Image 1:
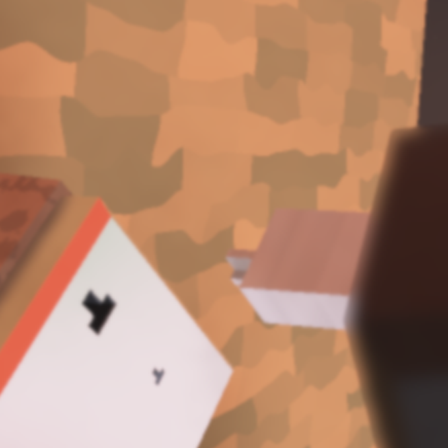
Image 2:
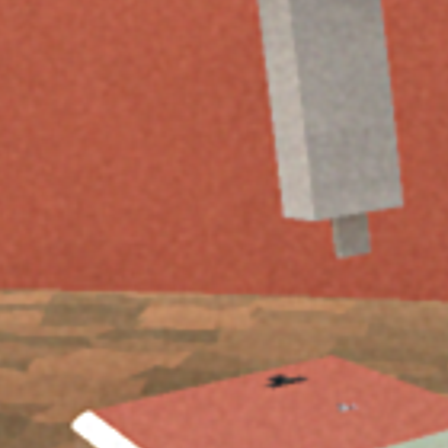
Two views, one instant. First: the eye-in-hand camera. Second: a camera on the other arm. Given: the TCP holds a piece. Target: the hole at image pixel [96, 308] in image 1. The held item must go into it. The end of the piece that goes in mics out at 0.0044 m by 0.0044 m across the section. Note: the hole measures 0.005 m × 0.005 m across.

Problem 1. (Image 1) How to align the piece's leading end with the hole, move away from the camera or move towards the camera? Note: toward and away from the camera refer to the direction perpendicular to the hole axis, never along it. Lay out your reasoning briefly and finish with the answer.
Image 1: tip at (233, 262), hole at (96, 308)
Image 2: tip at (347, 253), hole at (282, 380)
Let g be the gap along the axis, d the offset away from image 1's camera, and s the offset downward in image 1
s ≈ -7.6 mm
In image 1 it looks 16.5 mm out along the axis: 0.76 g + 0.65 d + 0.02 s = 16.5
In image 2 it looks 15.5 mm out along the axis: 0.96 g - 0.13 d - 0.23 s = 15.5
Solving: g = 15.4 mm, d = 7.7 mm
Answer: Towards
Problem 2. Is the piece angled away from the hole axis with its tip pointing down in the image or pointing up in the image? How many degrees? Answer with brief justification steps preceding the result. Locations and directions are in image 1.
Tip at (233, 262)
10 mm back along its center line: (298, 266)
If it were straight, that would be at (298, 266)
The difference has a component of 0.0 px up in the image
At about 7.44 px/mm, that's 0.0 / 7.44 = 0.0 mm
Its rear end leans asin(0.0 / 10) = 0° that way
Answer: 0 degrees
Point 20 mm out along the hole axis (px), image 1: (226, 319)
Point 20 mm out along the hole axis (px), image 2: (265, 230)
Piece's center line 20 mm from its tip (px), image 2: (331, 102)
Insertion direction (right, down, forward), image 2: [0.13, 0.95, 0.28]
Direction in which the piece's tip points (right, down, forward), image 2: [0.13, 0.95, 0.28]
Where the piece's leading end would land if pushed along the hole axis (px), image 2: (358, 366)
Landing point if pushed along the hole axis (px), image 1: (139, 256)
